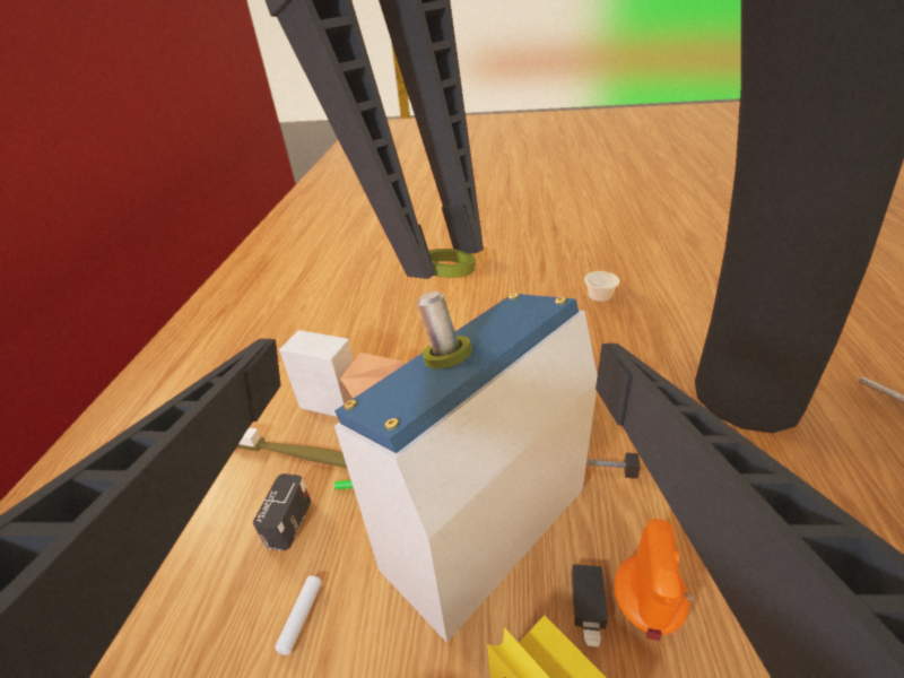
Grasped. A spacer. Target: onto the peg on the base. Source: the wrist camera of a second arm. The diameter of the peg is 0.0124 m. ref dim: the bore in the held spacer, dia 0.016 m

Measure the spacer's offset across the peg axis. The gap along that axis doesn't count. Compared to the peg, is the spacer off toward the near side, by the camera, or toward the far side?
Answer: Toward the near side, 4.3 mm.
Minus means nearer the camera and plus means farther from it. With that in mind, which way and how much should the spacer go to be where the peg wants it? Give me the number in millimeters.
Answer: +4.3 mm
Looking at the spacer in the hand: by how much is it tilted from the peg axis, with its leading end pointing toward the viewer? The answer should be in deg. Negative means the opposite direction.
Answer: -7
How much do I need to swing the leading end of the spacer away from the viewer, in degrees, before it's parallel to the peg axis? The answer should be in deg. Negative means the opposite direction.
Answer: -7
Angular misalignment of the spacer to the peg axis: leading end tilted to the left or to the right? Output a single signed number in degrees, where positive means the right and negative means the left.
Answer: -19
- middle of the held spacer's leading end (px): (447, 267)
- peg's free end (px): (429, 295)
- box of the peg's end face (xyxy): [419, 291, 438, 300]
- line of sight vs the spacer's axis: 69°
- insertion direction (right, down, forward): [0.27, 0.88, 0.40]
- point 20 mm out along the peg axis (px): (415, 252)
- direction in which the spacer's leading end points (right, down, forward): [-0.06, 0.88, 0.48]
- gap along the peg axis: 10.7 mm
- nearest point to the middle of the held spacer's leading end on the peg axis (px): (421, 273)
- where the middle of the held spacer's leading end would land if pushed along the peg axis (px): (454, 291)
